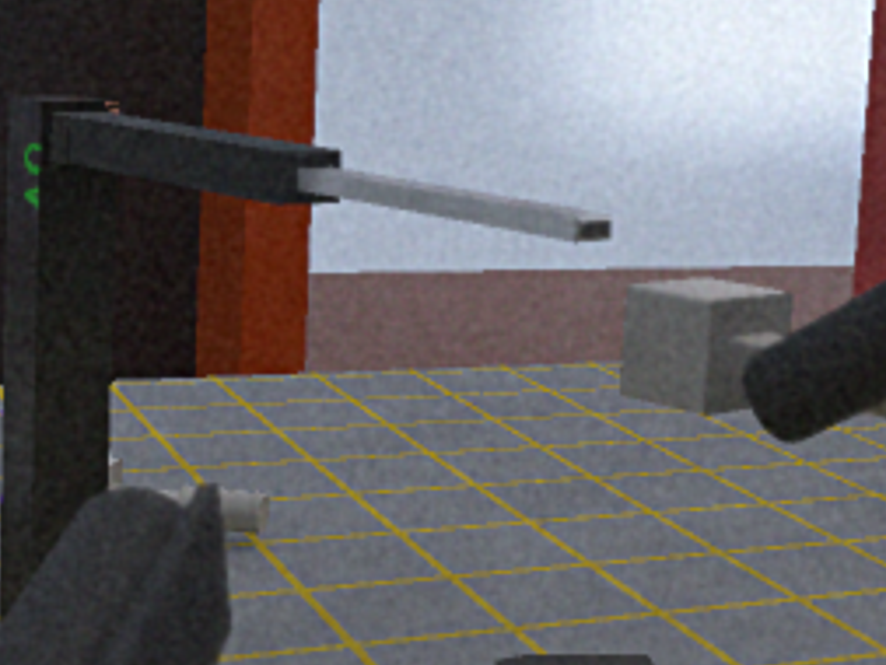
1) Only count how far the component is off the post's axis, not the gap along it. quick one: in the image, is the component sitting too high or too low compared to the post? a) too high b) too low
b
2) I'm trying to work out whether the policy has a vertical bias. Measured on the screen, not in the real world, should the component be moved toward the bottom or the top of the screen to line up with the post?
Top
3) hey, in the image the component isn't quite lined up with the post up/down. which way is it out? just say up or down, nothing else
down
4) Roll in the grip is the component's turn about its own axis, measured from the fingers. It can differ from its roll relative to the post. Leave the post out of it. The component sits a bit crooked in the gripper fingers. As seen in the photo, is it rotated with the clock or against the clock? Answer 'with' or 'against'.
with
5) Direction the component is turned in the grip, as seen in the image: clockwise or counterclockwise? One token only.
clockwise
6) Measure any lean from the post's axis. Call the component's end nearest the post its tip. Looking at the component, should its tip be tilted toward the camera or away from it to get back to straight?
away
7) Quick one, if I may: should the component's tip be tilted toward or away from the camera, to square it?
Away
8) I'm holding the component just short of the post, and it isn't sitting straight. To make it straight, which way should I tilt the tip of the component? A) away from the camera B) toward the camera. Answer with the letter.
A
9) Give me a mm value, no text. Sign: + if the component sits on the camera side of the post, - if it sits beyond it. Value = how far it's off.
-15.8
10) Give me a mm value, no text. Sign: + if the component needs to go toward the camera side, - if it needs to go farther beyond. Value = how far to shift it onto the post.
15.8
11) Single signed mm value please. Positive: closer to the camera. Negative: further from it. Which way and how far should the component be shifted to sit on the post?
15.8
